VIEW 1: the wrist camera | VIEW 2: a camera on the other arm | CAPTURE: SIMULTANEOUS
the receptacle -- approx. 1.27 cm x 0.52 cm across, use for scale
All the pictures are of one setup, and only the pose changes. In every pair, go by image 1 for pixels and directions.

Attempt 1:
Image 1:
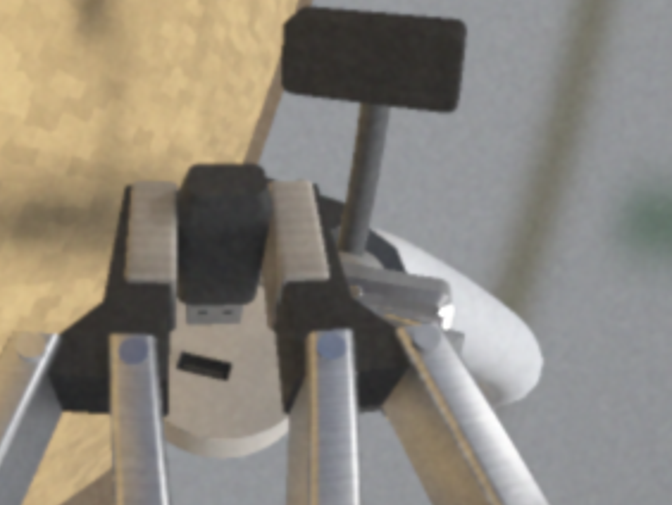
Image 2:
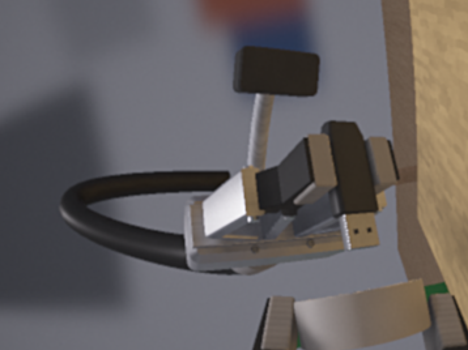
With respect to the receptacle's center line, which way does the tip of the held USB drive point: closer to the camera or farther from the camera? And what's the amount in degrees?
closer, 1 degree
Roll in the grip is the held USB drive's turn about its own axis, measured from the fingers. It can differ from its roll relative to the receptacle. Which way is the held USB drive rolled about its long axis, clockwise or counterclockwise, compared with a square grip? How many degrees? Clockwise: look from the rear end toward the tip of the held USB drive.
0 degrees
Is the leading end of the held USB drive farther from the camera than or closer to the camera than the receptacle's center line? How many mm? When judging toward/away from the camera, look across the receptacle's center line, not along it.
farther, 6 mm
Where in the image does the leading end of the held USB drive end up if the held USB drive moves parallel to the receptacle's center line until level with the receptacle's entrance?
[210, 343]
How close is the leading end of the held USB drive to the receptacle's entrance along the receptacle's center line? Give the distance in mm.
14 mm

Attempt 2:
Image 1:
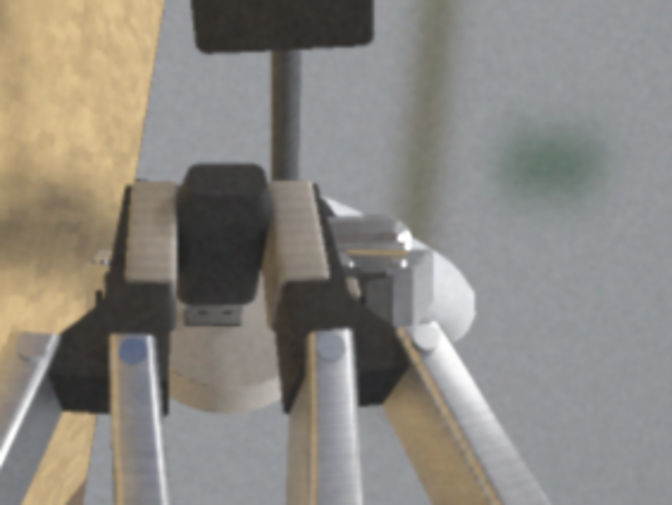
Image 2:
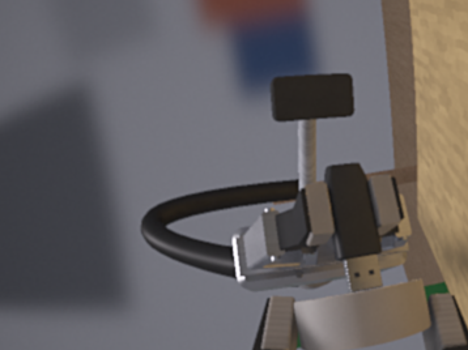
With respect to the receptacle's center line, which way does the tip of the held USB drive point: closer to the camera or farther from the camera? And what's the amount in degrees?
0 degrees
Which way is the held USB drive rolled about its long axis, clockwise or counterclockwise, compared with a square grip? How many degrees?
0 degrees
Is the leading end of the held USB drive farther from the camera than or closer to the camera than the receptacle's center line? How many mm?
0 mm
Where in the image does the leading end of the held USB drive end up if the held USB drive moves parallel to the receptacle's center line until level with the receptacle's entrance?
[213, 316]
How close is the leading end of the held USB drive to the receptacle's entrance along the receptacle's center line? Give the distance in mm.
0 mm

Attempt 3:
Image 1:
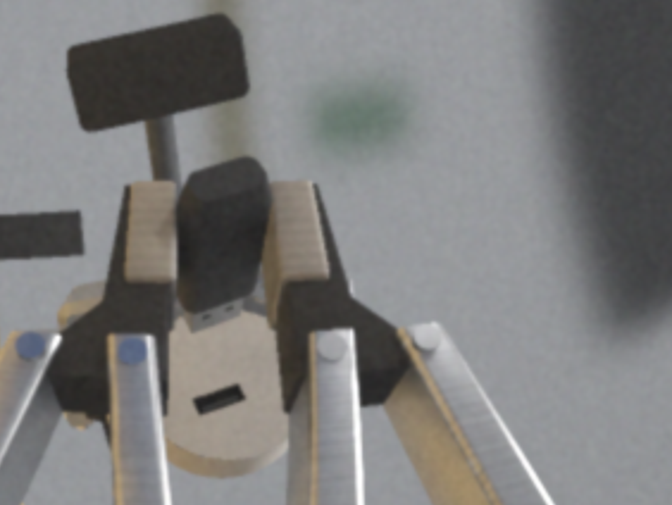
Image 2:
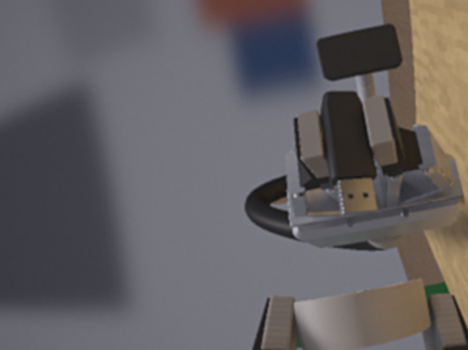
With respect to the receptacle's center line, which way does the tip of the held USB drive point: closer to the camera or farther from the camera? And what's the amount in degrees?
farther, 1 degree
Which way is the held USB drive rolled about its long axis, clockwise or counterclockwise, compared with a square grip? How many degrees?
counterclockwise, 23 degrees
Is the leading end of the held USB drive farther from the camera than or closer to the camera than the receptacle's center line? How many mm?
farther, 8 mm
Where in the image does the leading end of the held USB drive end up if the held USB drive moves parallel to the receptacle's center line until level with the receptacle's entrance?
[202, 367]
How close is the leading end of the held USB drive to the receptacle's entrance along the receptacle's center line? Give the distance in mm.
26 mm
